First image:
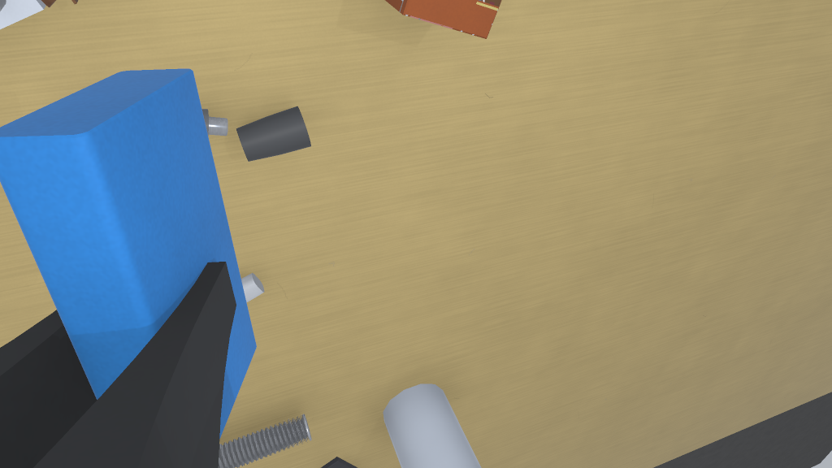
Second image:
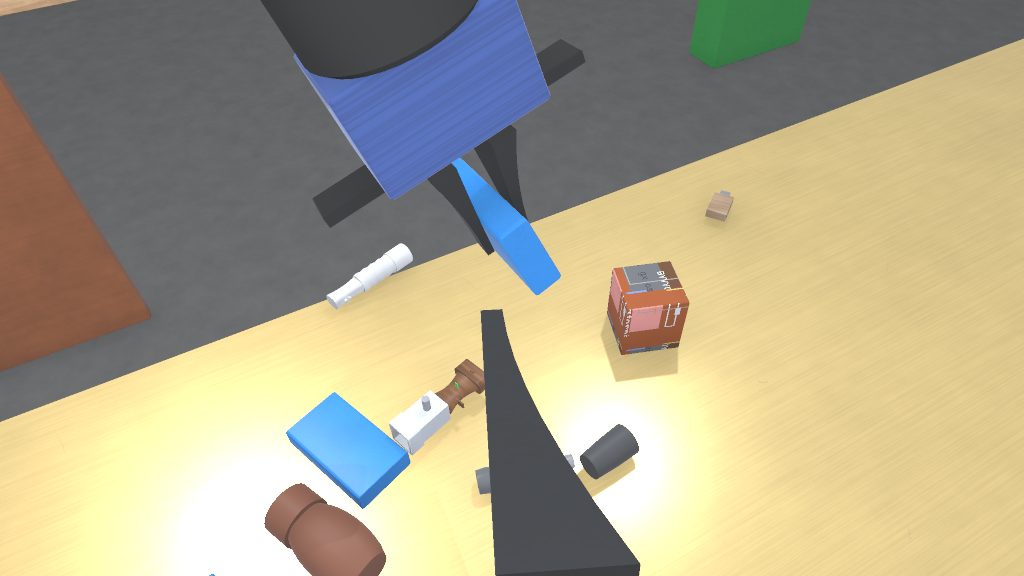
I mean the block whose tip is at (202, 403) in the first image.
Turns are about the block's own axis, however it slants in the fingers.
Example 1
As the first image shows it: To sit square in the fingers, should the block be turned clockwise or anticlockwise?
anticlockwise
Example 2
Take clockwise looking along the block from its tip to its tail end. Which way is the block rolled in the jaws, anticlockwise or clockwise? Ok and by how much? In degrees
anticlockwise, 5 degrees
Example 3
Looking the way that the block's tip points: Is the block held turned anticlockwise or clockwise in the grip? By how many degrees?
clockwise, 5 degrees
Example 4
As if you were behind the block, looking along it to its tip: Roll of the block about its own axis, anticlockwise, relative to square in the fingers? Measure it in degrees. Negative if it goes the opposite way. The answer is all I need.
-5
